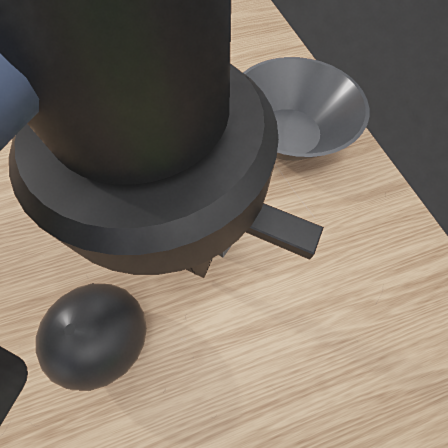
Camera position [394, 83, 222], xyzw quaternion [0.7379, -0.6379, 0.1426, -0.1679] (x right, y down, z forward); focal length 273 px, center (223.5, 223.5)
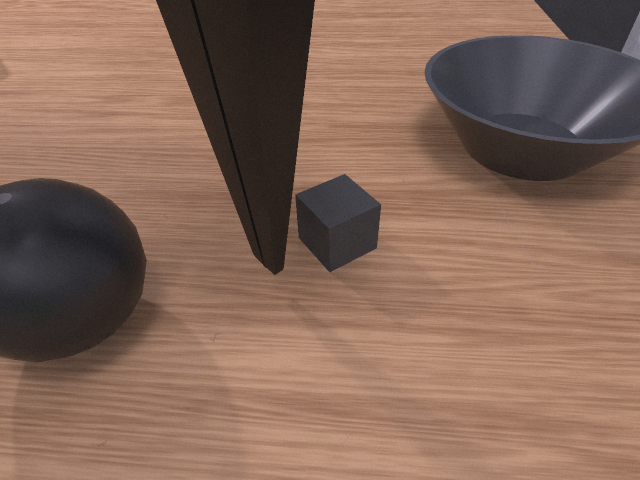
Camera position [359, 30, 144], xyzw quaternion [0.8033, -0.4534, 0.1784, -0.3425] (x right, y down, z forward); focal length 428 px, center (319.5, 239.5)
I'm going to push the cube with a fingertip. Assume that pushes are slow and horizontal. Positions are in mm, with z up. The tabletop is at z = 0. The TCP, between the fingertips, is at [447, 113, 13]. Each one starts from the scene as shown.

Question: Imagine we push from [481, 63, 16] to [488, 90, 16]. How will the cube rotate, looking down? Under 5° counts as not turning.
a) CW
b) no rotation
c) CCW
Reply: c

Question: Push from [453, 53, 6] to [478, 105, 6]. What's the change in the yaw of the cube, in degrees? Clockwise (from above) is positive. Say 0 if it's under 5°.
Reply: 47

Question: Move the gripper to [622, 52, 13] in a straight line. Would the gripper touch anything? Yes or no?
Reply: Yes

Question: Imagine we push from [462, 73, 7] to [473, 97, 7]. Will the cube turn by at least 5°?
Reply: Yes

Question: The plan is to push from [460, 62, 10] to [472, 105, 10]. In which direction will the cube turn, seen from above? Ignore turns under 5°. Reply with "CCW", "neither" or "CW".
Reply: CW

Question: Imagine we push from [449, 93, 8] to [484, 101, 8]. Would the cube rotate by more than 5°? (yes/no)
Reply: yes

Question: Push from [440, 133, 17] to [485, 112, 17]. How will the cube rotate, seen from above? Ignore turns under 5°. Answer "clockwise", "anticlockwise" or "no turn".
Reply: clockwise
